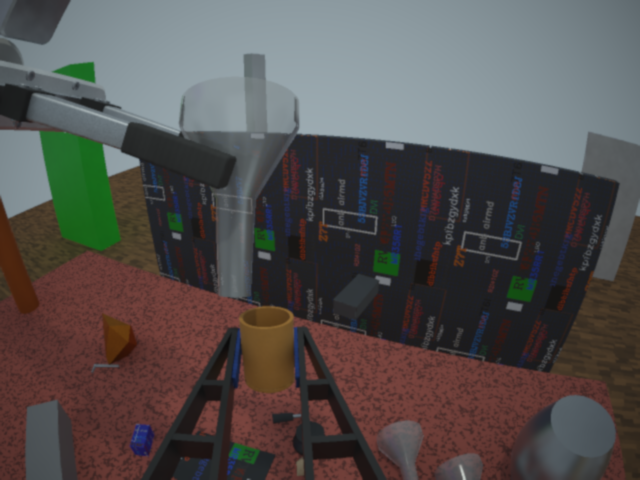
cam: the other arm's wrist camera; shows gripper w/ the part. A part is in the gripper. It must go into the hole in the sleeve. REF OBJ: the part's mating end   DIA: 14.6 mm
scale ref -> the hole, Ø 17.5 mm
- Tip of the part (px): (234, 295)
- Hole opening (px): (266, 316)
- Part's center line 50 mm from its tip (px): (237, 159)
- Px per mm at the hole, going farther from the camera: 1.1
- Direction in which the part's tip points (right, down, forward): [-0.01, 1.00, -0.04]
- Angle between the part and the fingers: 69°
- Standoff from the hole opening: 8.6 mm
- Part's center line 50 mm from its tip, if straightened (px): (227, 154)
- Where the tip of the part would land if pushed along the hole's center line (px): (236, 317)
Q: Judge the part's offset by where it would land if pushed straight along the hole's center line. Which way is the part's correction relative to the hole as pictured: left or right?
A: Right
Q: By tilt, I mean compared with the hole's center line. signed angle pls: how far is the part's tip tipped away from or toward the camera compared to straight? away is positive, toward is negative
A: -14°
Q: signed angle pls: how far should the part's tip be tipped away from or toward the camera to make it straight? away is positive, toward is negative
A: +14°
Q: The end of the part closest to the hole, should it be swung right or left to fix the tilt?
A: It should be swung right.
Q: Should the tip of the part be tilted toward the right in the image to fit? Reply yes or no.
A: yes
